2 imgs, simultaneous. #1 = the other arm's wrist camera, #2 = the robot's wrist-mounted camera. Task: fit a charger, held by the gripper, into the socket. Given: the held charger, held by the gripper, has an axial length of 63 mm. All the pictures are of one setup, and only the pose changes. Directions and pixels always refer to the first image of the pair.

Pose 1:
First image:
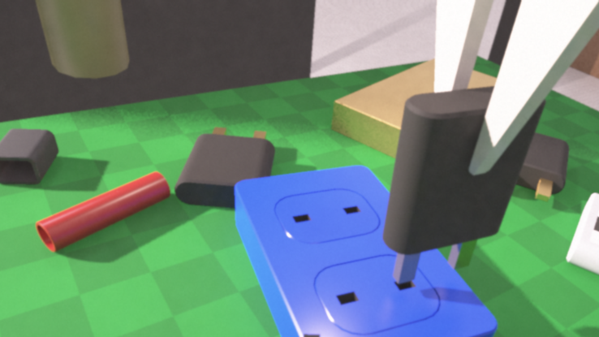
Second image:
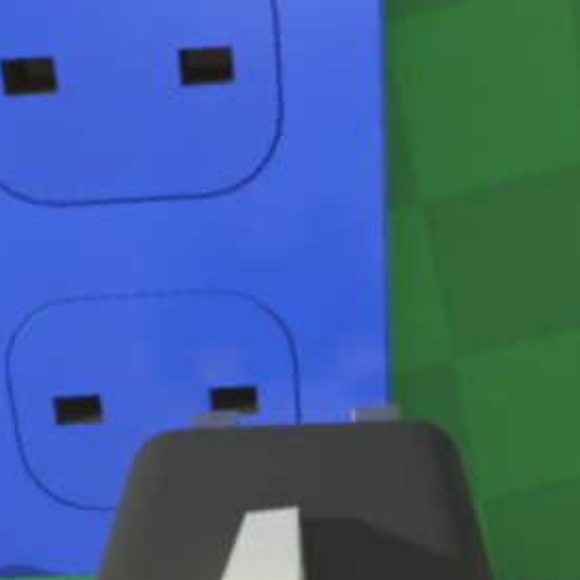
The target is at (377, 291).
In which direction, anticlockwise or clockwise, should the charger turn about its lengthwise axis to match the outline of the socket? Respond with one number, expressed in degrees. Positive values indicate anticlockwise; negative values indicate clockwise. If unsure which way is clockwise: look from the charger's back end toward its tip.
0
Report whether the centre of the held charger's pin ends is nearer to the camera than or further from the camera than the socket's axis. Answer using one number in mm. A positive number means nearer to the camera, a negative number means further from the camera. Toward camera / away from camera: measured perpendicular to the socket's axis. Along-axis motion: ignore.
-11.5
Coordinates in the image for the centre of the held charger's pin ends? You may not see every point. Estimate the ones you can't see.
(431, 271)
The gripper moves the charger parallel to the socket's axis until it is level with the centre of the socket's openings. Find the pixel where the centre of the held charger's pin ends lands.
(427, 281)

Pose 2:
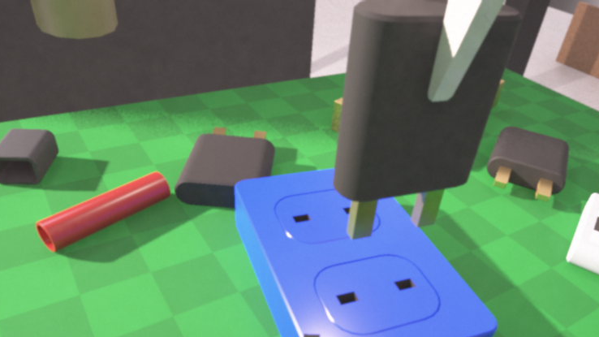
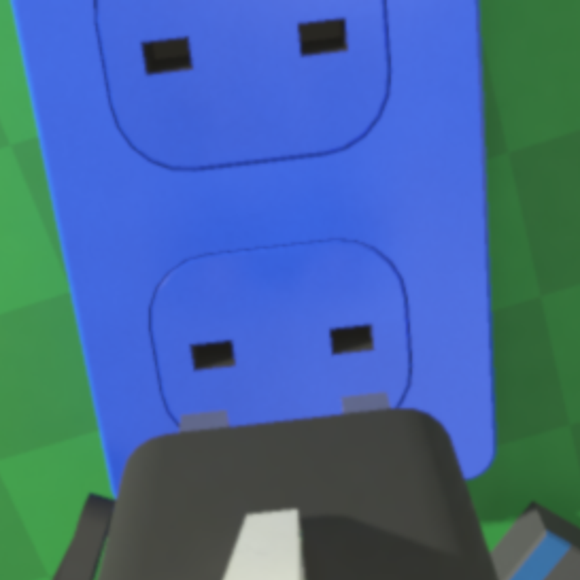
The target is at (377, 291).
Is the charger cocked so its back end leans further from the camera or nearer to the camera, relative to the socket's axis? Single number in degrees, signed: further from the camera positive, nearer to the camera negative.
0
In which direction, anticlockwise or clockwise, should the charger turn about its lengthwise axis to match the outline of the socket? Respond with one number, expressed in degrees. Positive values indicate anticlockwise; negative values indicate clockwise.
0
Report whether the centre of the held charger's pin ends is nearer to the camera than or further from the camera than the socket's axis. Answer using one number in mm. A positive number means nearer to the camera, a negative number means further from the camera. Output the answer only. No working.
0.0
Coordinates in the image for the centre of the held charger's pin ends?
(391, 229)
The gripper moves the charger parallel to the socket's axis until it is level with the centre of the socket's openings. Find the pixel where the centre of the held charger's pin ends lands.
(377, 291)

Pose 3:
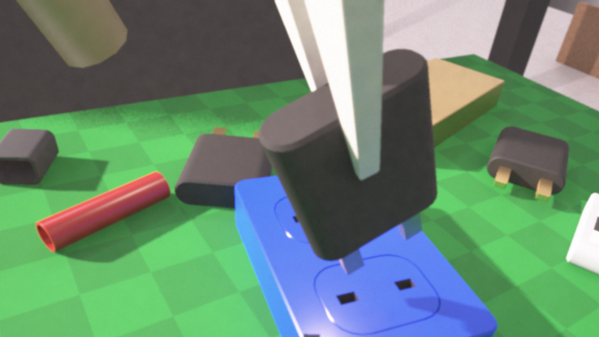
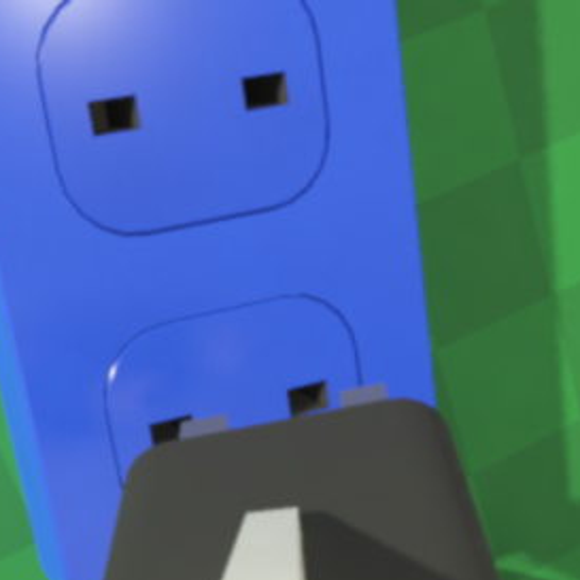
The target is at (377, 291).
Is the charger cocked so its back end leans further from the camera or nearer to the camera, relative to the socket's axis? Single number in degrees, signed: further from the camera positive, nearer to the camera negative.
-20
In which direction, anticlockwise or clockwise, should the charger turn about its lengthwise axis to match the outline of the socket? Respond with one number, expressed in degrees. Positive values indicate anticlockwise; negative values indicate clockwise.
-5
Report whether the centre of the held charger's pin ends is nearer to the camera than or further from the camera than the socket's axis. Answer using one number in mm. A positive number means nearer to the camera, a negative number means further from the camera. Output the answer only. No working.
-3.3
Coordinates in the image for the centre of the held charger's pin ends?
(382, 249)
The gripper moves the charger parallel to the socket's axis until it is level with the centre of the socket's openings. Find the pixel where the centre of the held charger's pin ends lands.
(375, 283)

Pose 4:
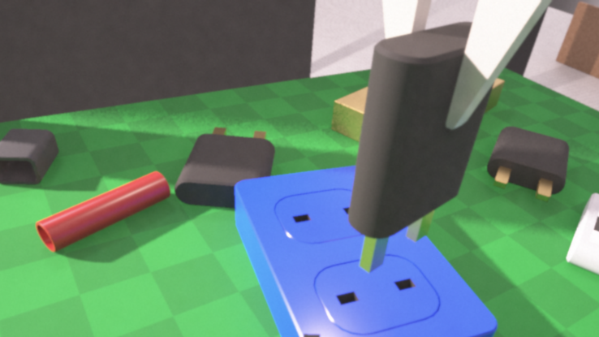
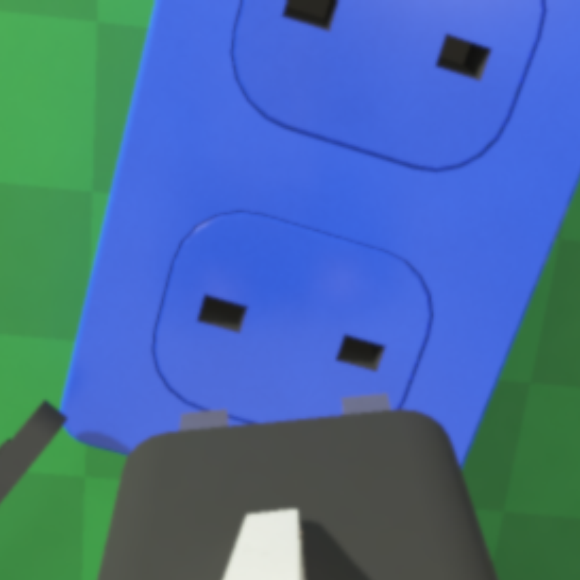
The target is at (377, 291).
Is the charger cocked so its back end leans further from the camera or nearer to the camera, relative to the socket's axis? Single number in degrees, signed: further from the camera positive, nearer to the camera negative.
0
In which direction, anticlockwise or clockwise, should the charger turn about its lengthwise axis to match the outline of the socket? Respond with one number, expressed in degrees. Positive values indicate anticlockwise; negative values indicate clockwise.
-22
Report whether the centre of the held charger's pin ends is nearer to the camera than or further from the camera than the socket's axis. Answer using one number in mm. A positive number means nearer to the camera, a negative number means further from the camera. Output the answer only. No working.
3.5
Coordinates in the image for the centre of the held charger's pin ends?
(394, 251)
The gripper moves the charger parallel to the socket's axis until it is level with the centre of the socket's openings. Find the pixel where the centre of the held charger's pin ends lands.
(382, 300)

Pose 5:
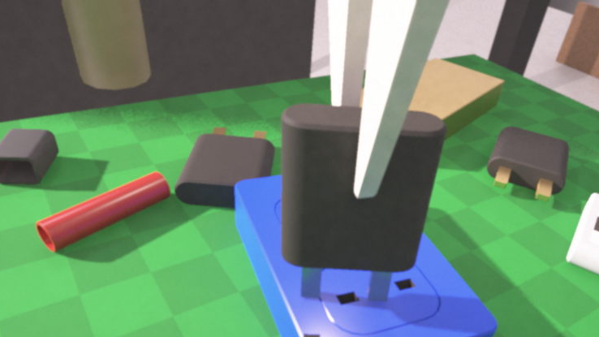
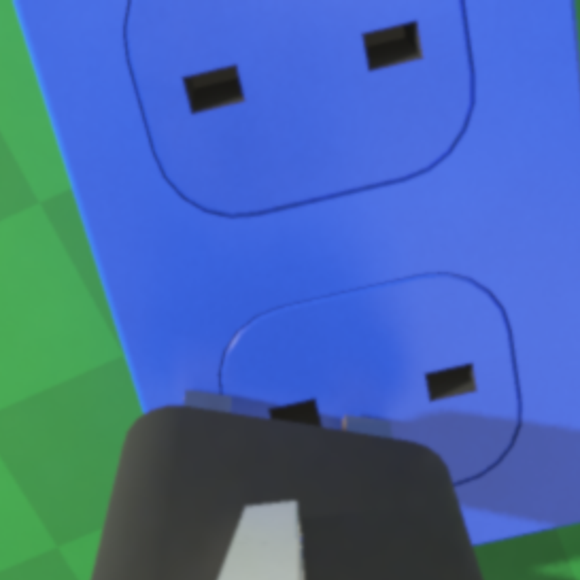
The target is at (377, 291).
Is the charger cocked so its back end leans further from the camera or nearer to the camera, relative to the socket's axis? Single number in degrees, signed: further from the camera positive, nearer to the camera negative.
1
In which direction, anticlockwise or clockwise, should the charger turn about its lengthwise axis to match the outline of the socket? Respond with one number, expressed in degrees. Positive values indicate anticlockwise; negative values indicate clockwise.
23
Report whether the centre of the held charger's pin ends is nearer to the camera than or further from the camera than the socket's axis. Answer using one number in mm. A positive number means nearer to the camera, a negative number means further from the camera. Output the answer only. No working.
6.2
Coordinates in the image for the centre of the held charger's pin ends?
(343, 296)
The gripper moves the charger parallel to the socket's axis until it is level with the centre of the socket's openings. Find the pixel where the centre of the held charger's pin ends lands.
(343, 297)

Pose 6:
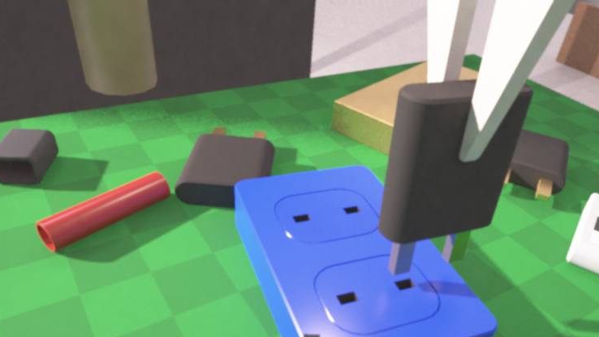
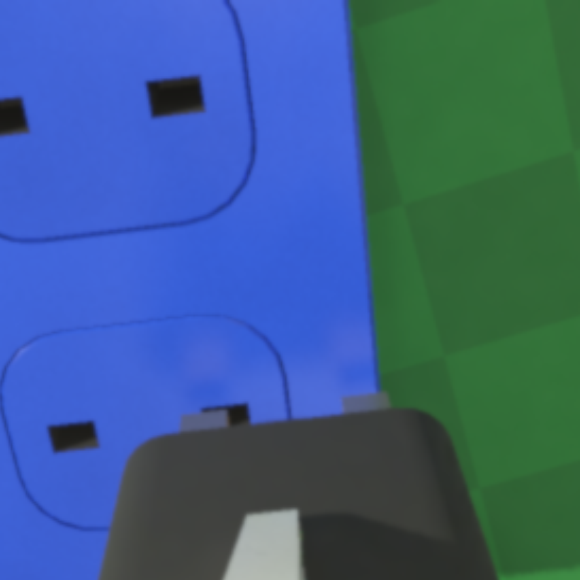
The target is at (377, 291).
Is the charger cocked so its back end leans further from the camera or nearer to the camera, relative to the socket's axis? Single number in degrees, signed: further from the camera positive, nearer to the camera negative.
3
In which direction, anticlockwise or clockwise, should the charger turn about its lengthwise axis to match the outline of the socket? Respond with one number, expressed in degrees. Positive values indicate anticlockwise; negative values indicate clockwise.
0
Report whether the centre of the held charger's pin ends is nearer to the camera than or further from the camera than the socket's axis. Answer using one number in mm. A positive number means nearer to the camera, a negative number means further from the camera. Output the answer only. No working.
-14.0
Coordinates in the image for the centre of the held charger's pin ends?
(425, 265)
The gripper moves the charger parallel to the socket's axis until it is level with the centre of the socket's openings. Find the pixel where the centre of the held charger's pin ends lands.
(422, 275)
